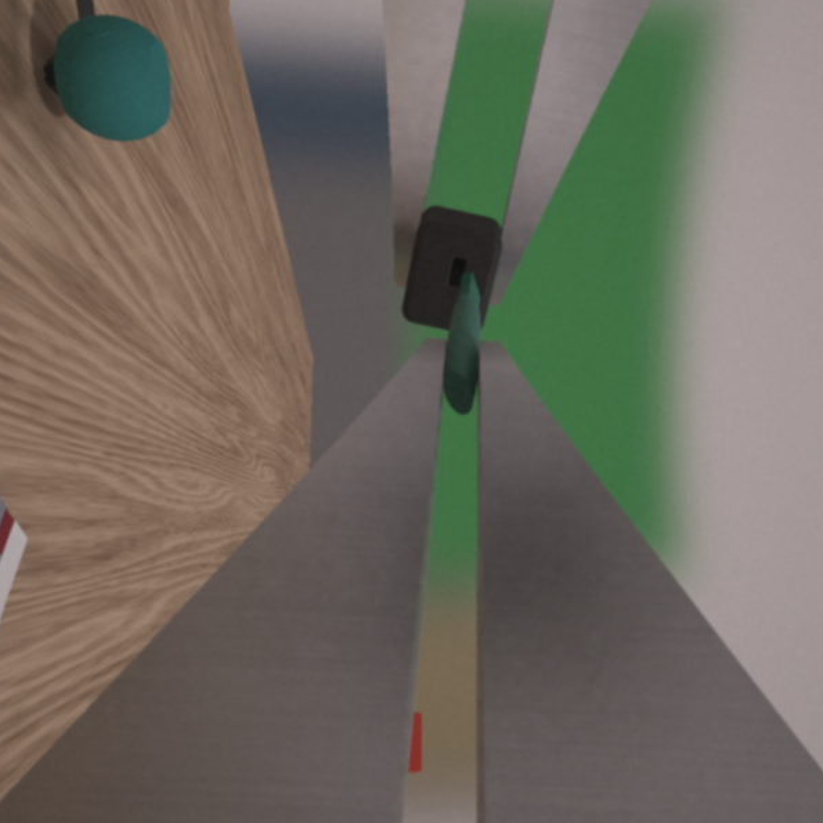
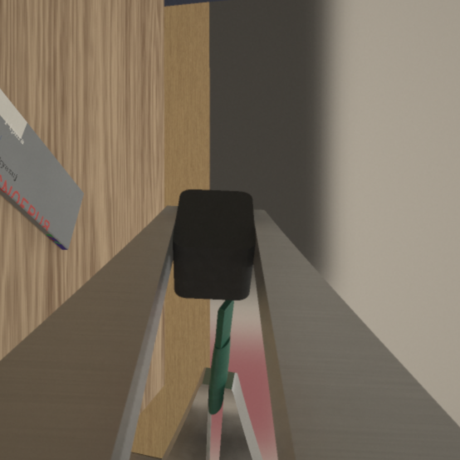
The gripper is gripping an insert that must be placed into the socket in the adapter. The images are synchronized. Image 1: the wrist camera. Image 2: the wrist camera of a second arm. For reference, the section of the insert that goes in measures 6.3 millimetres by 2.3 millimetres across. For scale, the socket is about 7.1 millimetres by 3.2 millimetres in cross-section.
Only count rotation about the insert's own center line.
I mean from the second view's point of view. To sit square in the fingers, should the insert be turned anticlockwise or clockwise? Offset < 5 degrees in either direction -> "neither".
Anticlockwise
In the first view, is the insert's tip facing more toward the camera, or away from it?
Away
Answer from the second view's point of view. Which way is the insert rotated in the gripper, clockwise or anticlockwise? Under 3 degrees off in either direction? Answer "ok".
Clockwise
